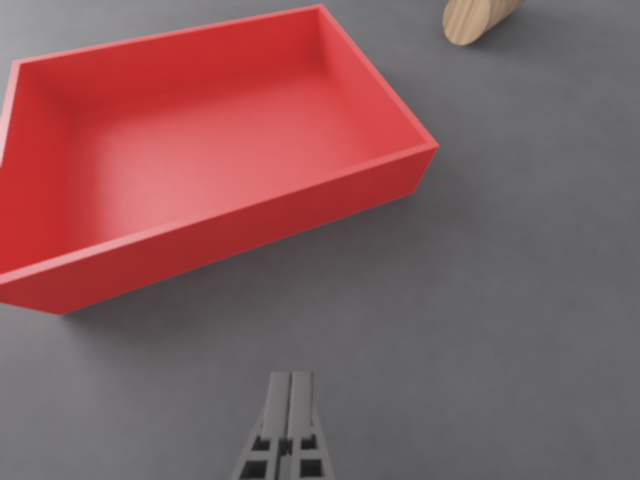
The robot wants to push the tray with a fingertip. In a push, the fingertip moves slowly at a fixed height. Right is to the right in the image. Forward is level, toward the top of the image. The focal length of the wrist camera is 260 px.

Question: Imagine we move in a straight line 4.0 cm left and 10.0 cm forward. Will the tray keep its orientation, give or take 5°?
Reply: Yes.
